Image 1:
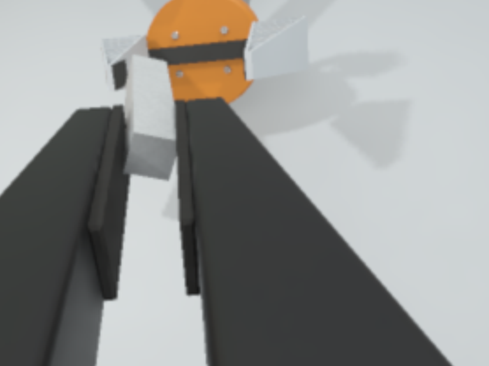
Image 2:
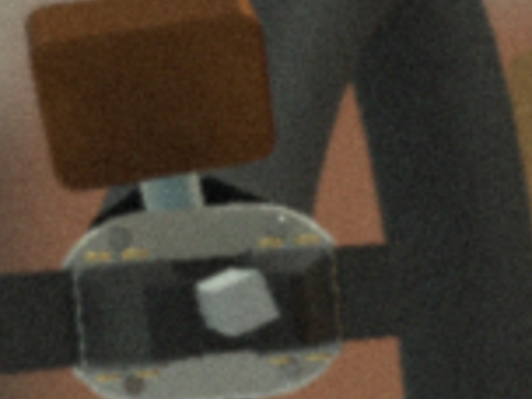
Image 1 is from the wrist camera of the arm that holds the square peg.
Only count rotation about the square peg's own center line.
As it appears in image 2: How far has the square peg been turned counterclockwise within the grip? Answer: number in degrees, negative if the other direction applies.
19

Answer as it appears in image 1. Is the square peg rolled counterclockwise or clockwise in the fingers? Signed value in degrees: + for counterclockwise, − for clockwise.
-19

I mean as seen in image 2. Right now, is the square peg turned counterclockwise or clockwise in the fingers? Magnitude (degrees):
19 degrees counterclockwise

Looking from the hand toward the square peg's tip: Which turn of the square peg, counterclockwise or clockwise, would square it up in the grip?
Counterclockwise
